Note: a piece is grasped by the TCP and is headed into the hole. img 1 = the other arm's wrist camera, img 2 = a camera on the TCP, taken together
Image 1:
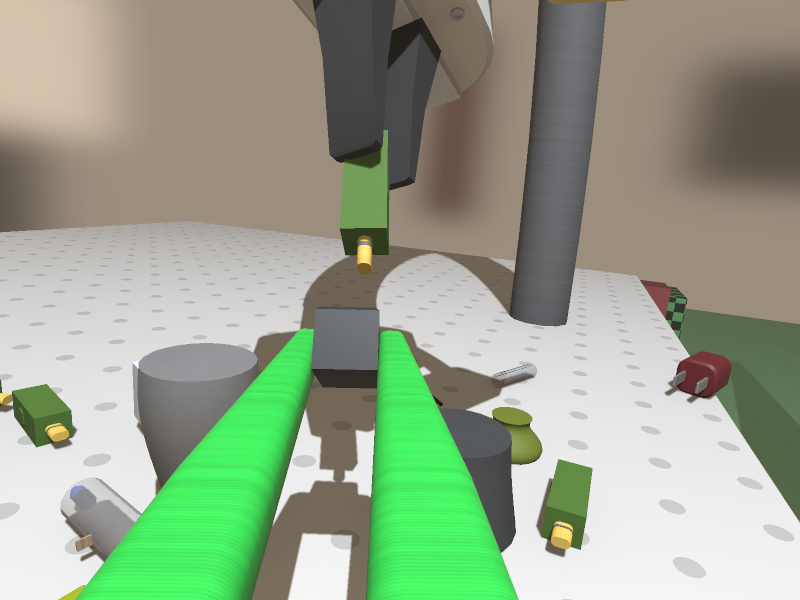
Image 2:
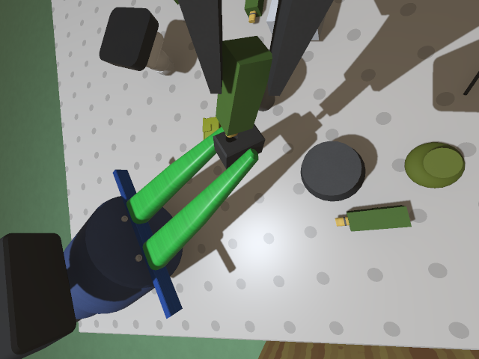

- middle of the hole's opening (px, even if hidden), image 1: x=344, y=315
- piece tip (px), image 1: x=364, y=268
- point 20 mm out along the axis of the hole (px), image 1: x=348, y=246
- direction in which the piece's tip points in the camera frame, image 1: [0.00, 0.89, -0.46]
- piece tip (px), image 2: x=231, y=133
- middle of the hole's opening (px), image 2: x=231, y=138
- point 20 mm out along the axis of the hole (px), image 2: x=232, y=114
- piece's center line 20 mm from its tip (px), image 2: x=237, y=103
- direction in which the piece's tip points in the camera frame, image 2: [-0.14, 0.47, 0.87]
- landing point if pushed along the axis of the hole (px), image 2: x=231, y=146
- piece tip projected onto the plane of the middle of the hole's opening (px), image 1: x=362, y=313
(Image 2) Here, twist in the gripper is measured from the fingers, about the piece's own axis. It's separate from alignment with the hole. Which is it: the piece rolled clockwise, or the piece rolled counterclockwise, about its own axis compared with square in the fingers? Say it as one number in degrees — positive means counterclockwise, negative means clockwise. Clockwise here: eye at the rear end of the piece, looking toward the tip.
27.3
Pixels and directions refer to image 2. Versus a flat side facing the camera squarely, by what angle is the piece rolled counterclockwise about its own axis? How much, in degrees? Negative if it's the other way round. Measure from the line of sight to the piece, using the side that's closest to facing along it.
35.4
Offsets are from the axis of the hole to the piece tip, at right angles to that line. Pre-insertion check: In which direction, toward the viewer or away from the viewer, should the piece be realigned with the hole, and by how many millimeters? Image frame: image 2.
Away from the viewer, 5.6 mm
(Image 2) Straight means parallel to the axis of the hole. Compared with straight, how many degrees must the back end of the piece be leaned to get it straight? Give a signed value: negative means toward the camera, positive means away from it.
-4.6°
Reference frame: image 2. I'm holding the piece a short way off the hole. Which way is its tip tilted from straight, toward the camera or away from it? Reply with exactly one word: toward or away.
toward
